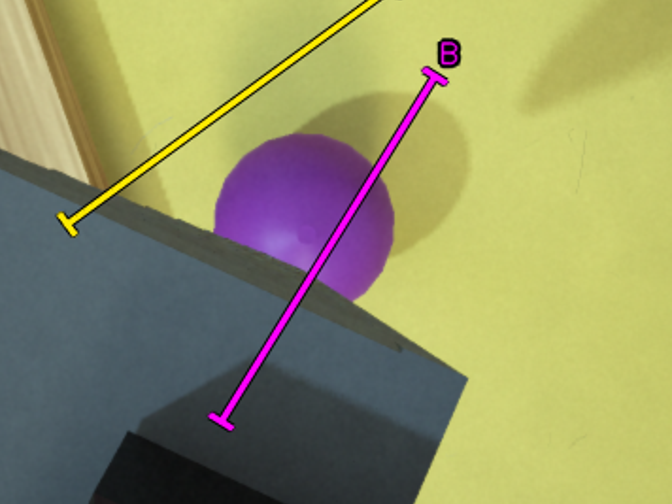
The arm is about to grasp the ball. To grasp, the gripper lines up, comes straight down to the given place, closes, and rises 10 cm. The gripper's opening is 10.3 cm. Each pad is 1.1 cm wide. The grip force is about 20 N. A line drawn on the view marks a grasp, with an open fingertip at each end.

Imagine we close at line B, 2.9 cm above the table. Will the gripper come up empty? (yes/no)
no
